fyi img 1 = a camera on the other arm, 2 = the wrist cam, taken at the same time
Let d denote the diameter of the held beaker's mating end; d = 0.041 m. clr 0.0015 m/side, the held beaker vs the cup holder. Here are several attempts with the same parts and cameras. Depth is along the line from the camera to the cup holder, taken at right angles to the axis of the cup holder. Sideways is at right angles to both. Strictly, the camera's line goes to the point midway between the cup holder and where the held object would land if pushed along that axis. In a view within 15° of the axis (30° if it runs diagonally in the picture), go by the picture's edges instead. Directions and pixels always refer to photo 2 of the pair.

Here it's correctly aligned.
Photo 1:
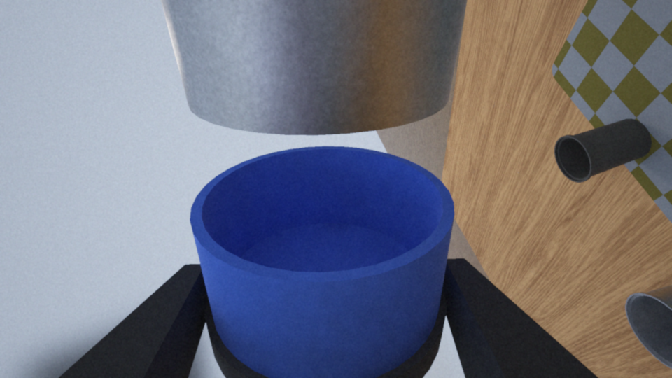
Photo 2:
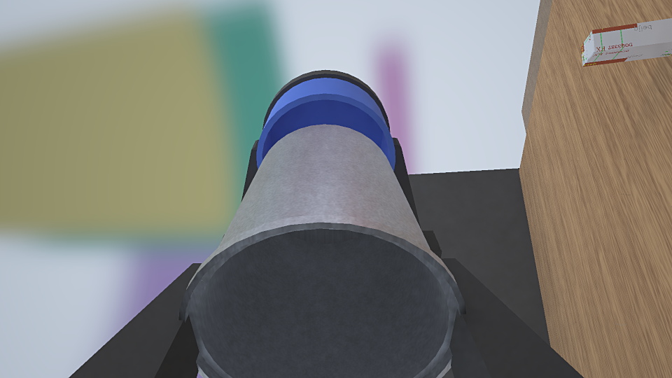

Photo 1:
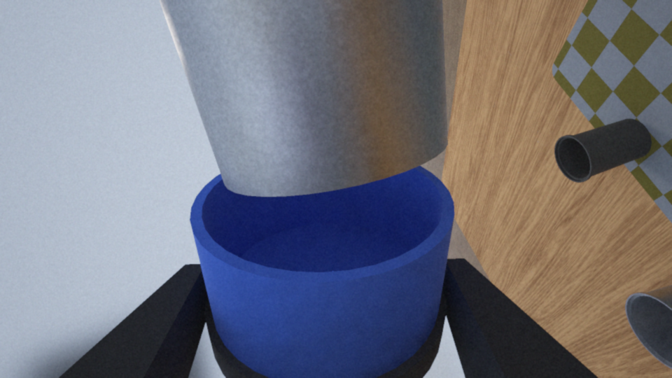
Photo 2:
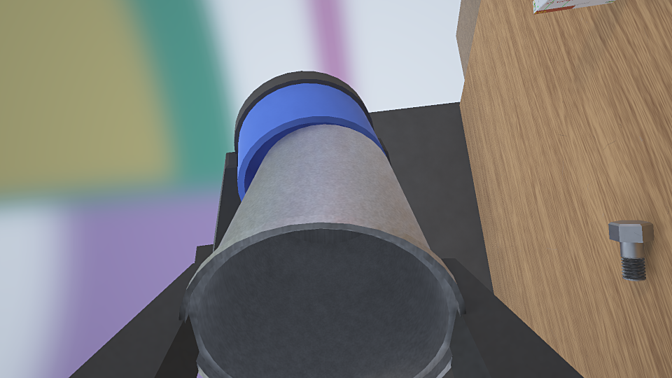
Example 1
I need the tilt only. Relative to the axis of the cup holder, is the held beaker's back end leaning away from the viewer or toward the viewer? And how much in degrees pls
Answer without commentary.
toward, 12°
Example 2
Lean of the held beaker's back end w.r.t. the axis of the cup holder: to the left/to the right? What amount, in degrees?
left, 8°
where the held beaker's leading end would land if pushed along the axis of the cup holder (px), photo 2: [322, 176]

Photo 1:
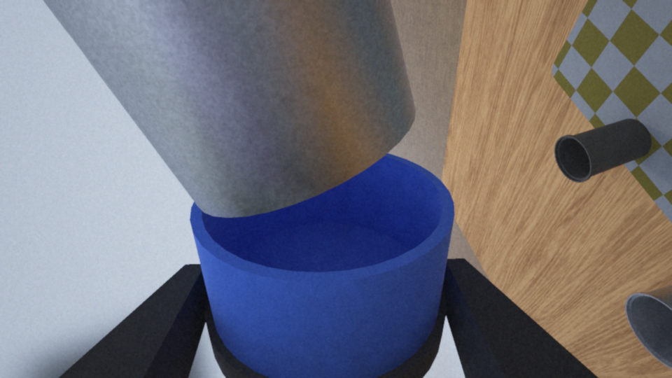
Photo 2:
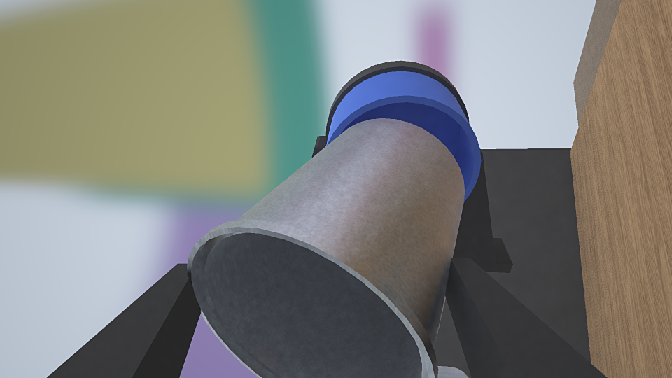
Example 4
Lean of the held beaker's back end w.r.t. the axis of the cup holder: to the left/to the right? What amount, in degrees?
left, 20°
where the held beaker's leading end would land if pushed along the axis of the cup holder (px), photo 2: [389, 168]

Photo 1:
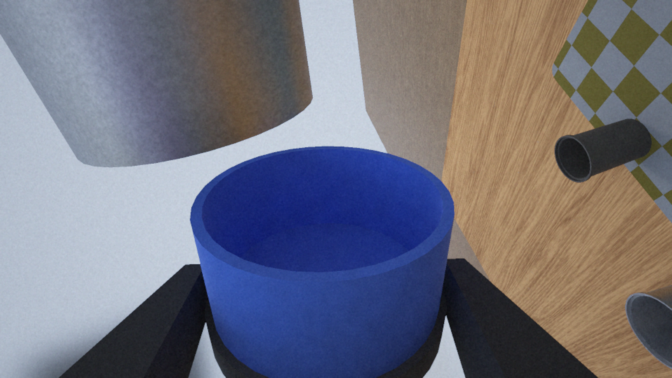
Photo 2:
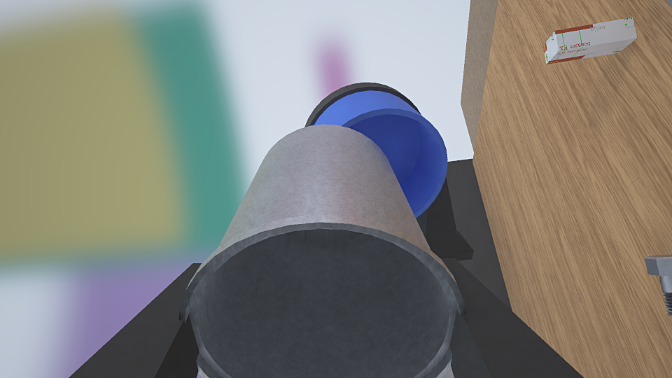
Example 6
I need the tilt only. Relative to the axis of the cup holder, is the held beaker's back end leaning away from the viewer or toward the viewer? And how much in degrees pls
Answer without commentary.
toward, 4°
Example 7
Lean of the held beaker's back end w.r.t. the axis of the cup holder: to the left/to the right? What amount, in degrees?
left, 8°
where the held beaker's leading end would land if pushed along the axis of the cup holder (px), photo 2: [319, 169]

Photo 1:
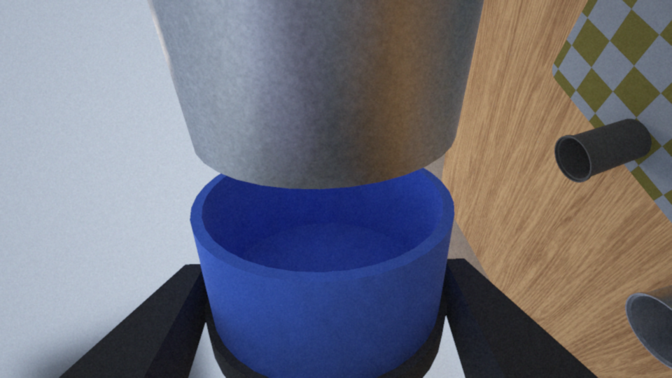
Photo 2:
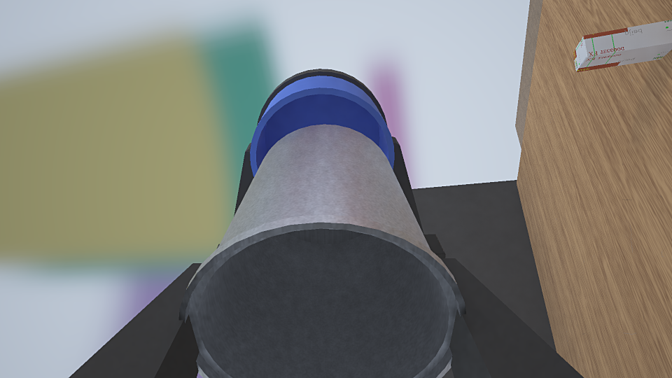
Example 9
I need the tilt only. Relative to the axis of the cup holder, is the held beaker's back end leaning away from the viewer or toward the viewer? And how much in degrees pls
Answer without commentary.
away, 3°
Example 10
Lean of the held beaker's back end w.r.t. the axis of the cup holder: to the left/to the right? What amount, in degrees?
left, 1°
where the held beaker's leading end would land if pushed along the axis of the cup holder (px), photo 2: [325, 170]
